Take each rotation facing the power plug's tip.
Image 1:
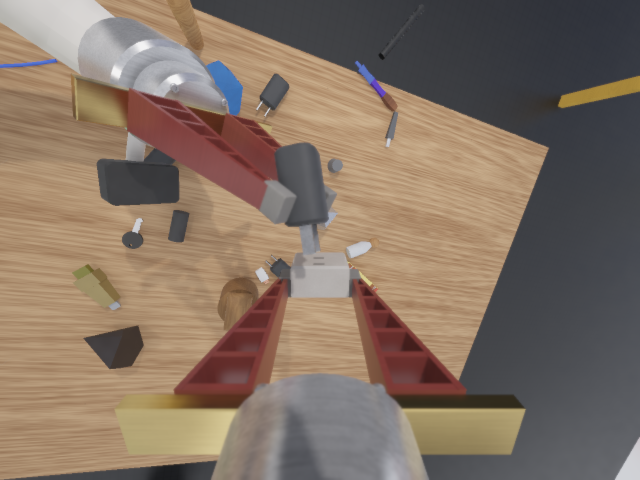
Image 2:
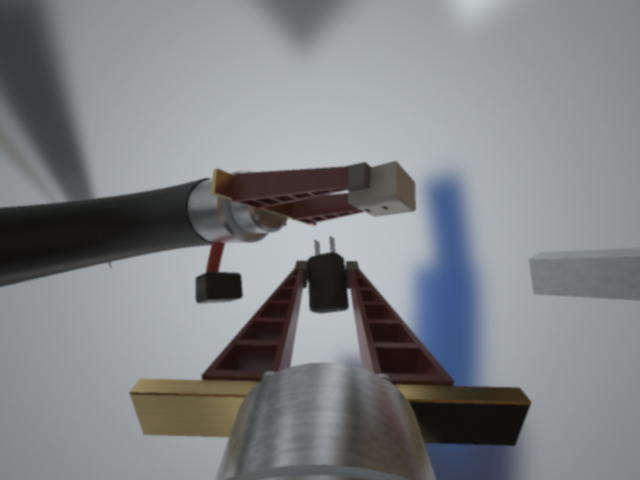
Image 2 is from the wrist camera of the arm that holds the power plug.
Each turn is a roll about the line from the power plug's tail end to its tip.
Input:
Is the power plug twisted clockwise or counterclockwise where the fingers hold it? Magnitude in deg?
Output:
clockwise, 25 degrees
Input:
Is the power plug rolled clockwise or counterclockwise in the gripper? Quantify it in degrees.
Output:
clockwise, 25 degrees
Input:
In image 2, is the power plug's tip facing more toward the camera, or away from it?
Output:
away
